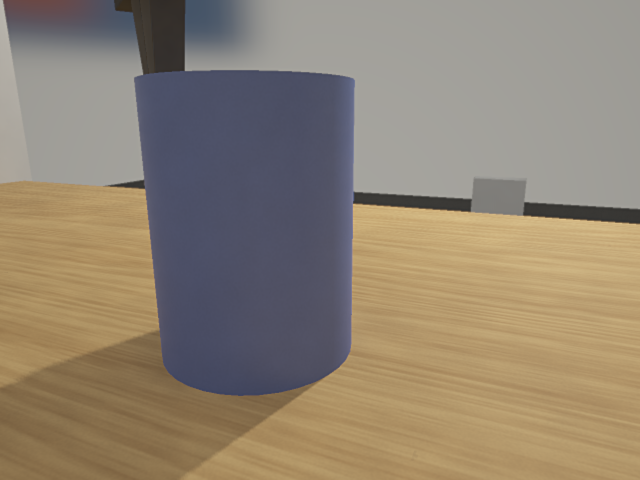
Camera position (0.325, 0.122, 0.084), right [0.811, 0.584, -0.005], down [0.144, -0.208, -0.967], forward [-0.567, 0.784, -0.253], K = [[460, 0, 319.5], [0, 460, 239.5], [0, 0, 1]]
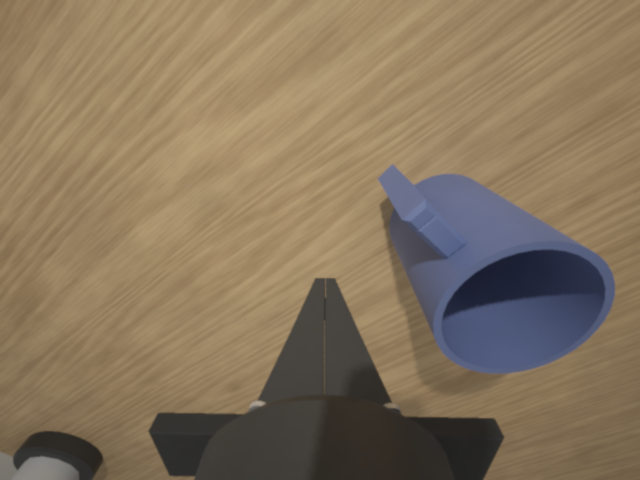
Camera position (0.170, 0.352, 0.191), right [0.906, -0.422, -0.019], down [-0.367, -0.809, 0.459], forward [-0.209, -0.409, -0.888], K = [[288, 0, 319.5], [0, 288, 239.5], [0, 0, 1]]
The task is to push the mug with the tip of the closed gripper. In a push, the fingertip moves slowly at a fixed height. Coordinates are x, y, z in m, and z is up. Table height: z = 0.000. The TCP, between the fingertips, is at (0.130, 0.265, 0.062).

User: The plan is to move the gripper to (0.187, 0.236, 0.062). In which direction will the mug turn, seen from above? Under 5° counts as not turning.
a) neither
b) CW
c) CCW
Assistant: c
